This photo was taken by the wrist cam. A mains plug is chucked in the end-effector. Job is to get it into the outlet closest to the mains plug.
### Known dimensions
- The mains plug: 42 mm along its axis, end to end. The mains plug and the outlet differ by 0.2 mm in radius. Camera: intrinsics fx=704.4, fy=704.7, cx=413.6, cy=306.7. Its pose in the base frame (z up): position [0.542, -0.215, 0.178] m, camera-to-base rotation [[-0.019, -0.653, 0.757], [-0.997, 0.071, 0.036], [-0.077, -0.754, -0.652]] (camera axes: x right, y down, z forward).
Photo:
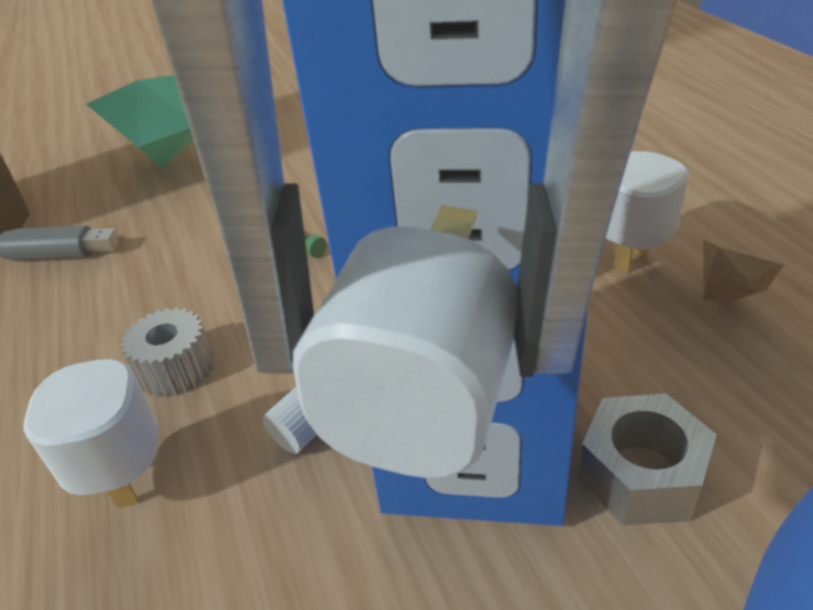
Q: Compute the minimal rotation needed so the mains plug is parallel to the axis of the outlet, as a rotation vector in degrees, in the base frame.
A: [0, 0, 9]

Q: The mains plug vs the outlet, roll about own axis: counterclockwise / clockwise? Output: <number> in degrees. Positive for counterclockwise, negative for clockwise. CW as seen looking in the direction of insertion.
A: -4

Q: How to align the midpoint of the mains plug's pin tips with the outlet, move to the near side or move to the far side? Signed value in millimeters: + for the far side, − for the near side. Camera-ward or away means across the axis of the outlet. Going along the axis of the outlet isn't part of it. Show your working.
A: Tip at (458, 239), outlet at (461, 206)
Gap along the axis ≈ 6.0 mm
Pushed straight in, it lands at (460, 220)
Its miss has a component of 14.0 px to the far side
Scale that way ≈ 4.53 px/mm
Offset = 14.0 / 4.53 = 3.1 mm
Answer: -3.1

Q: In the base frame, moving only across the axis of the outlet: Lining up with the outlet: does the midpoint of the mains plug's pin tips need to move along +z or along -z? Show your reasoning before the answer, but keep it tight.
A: Move right ≈ -0.3 mm, along [-0.14, -0.98, -0.15]
Move to the far side ≈ -3.1 mm, along [0.02, 0.15, -0.99]
z: -0.3 × -0.15 + -3.1 × -0.99 = 3.1 mm
Answer: +z

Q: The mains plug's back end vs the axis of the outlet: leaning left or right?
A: Left

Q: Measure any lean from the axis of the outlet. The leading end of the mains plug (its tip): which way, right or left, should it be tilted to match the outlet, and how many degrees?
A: Left, 9°

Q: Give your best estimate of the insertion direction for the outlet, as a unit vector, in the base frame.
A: [0.99, -0.15, 0.00]

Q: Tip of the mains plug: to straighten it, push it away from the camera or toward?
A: Away

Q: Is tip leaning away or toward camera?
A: toward

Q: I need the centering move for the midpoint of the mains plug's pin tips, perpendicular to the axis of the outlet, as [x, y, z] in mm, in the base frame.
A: [0.0, -0.2, 3.1]

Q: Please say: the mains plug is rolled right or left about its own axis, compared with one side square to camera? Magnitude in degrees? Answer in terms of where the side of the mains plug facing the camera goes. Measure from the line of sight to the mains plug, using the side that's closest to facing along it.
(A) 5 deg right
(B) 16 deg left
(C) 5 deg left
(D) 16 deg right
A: B
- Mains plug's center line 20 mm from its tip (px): (428, 311)
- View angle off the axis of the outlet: 33 deg
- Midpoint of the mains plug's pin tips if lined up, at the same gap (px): (458, 224)
